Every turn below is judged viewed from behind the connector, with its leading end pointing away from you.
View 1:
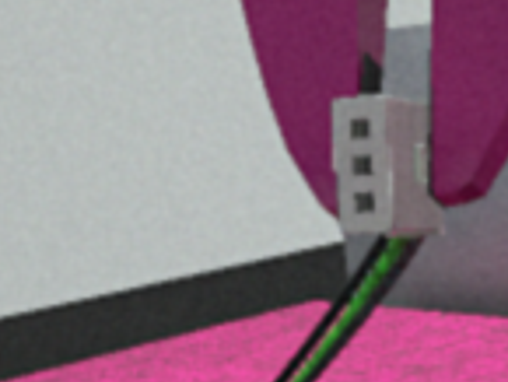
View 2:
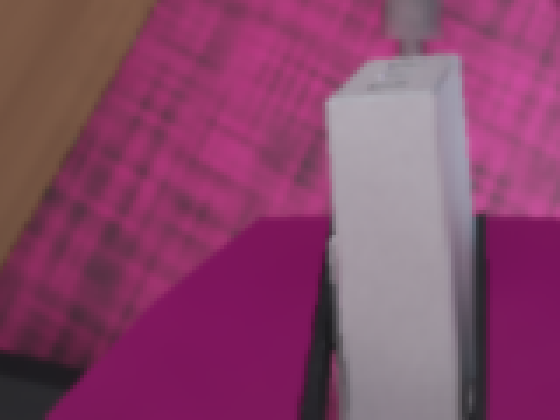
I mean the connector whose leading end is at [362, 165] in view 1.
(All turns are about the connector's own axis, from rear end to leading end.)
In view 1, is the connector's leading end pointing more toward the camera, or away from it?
toward
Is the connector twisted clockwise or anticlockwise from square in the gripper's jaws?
anticlockwise
